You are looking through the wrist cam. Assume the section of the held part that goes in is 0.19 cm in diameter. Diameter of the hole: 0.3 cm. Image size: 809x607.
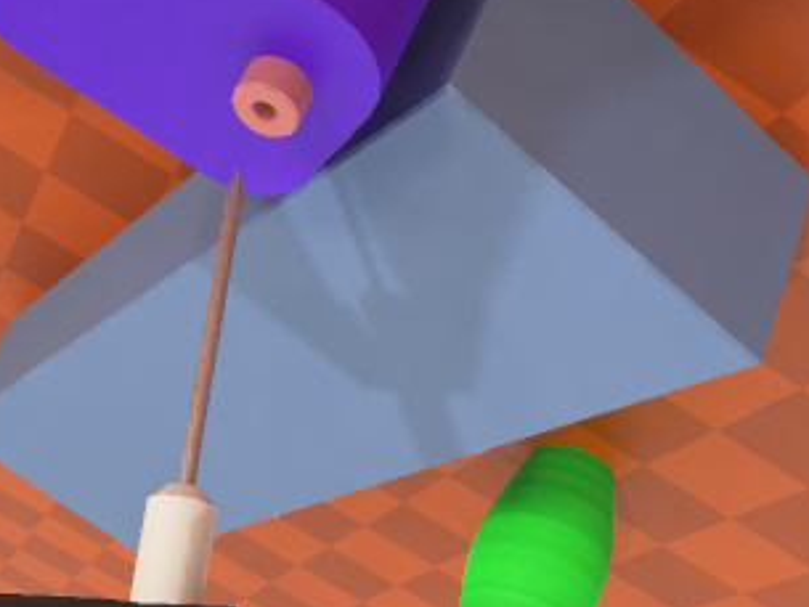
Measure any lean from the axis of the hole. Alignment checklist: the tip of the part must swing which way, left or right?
right
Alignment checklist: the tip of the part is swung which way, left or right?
left
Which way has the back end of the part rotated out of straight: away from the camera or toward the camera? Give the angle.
Away from the camera, 7°
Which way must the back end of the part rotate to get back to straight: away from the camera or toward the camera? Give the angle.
Toward the camera, 7°
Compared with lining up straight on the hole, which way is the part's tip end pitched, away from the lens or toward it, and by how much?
Toward the lens, 7°
